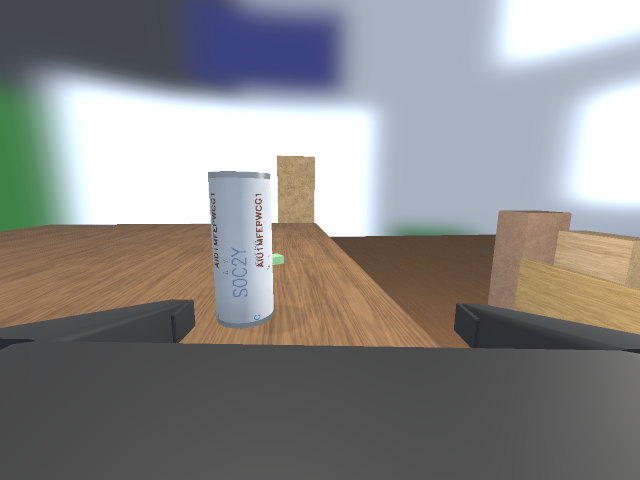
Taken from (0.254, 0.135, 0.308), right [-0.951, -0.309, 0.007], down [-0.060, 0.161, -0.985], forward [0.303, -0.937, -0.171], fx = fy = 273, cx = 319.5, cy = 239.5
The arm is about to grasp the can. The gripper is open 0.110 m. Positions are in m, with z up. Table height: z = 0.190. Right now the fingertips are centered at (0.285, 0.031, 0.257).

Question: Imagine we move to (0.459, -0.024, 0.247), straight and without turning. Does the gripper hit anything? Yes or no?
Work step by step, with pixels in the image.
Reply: Path of the gripper's tip: (323, 314) to (139, 267)
Height above the table: 0.067 m to 0.057 m
Nothing is in the way.
Answer: No
